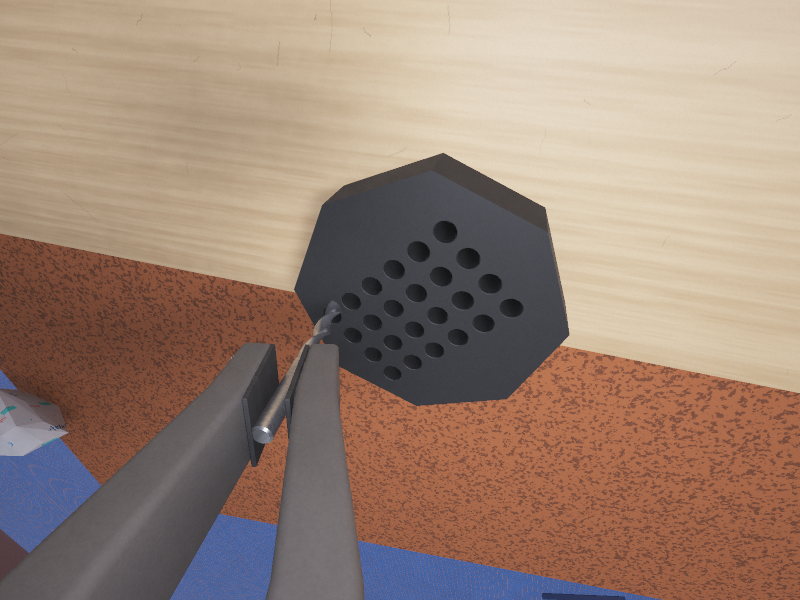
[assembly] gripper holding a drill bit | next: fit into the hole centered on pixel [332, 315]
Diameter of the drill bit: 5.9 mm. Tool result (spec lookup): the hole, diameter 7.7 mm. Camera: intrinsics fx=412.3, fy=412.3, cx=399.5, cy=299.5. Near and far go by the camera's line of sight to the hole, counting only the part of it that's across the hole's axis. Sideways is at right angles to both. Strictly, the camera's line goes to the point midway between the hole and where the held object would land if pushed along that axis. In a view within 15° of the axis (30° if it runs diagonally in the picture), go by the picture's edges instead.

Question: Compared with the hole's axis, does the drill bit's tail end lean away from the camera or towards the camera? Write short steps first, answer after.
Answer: If it were straight, the drill bit would be seen about 42° from end-on
It's seen about 34° from end-on
Its tail end leans 42 - 34 = 8° towards the camera, so its leading end points away from the camera
So: Towards
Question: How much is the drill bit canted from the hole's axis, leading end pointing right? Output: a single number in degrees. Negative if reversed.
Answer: -2
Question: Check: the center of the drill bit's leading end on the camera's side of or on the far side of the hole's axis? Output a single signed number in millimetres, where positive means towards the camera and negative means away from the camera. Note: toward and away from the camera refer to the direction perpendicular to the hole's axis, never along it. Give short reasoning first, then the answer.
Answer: Leading end at [336, 306], hole at [332, 315]
Gap along the axis ≈ 0.3 mm
Pushed straight in, it lands at [336, 305]
Its miss has a component of 10.5 px towards the camera
Scale that way ≈ 1.9 px/mm
Offset = 10.5 / 1.9 = 5.5 mm
So: 5.5
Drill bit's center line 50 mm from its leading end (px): [286, 392]
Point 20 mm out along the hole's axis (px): [310, 347]
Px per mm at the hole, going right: 2.5
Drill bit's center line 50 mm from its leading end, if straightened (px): [271, 402]
